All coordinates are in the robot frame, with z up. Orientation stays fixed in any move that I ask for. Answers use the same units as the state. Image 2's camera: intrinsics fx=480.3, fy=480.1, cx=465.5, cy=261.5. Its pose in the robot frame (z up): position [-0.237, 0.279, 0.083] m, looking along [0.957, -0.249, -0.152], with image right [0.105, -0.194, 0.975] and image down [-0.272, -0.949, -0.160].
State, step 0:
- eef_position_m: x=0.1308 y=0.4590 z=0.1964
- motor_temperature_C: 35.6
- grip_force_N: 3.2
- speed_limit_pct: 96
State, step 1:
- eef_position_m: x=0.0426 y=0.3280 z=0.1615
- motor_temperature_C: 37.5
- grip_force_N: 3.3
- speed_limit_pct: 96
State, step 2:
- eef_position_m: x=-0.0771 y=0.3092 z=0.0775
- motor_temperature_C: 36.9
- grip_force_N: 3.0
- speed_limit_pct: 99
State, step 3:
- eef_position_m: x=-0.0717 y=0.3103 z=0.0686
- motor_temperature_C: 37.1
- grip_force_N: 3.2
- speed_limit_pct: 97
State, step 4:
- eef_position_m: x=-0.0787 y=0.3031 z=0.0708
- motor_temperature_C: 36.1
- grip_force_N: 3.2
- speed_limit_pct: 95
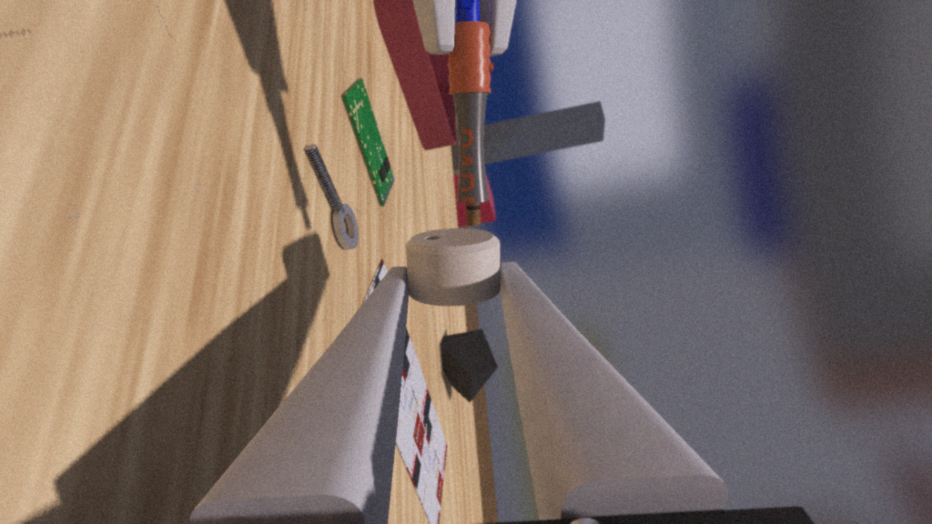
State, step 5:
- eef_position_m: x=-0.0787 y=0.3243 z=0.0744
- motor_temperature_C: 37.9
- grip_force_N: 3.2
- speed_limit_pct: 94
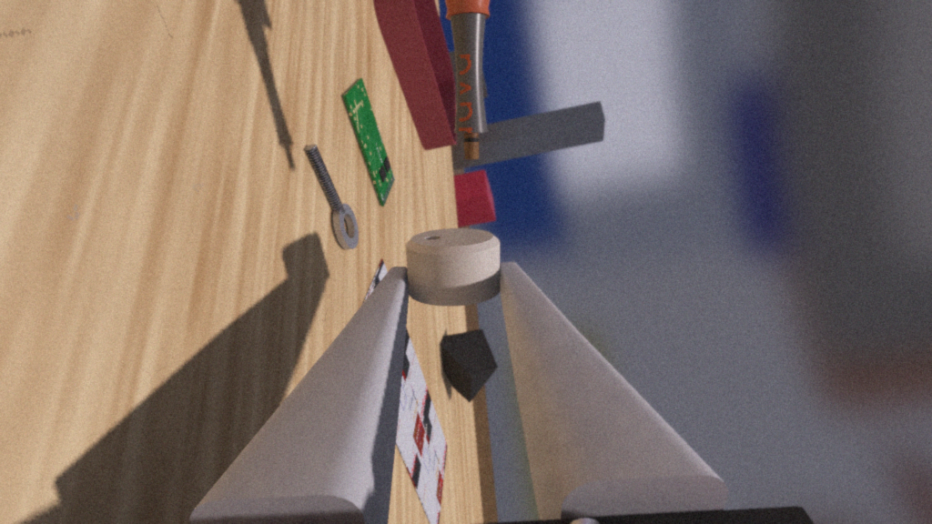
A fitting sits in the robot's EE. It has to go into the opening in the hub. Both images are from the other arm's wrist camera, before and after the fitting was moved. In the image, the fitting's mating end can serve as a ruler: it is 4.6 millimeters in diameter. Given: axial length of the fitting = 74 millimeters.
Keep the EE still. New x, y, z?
x=-0.0787 y=0.3243 z=0.0744
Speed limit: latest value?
94%
